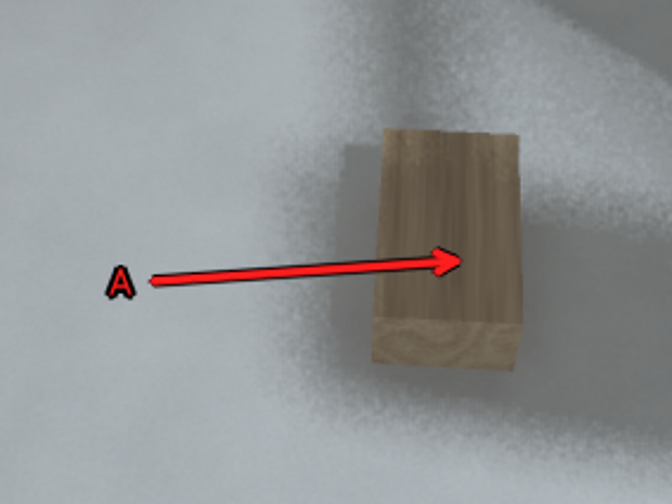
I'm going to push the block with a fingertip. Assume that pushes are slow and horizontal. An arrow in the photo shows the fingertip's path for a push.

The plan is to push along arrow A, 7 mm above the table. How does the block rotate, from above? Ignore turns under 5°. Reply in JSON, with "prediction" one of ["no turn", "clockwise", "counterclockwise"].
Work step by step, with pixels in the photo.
The push goes from (154, 281) to (455, 261).
In the photo, it goes mostly right.
The center of mass is at (446, 246).
The push's line passes below the center of mass.
Pushing right, below the center of mass, turns it counterclockwise.
Answer: {"prediction": "counterclockwise"}
